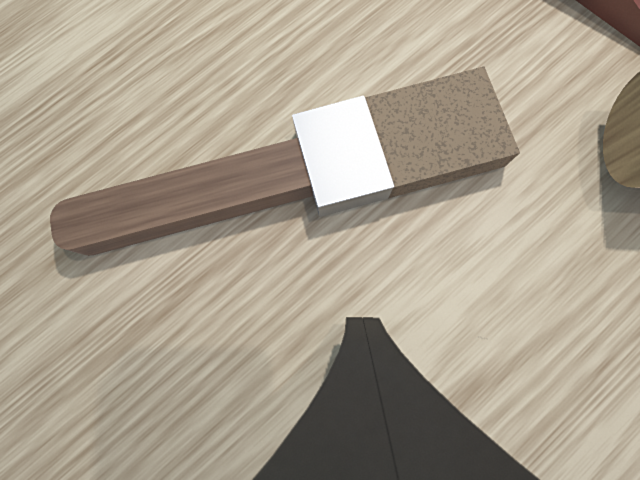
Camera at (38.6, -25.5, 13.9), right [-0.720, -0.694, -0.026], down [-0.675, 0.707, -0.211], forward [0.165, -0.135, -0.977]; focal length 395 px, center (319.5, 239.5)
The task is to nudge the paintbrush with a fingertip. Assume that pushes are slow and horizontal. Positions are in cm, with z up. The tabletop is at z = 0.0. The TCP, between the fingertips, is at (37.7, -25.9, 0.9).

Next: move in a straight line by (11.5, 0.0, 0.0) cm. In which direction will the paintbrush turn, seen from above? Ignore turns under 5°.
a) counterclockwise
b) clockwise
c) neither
b
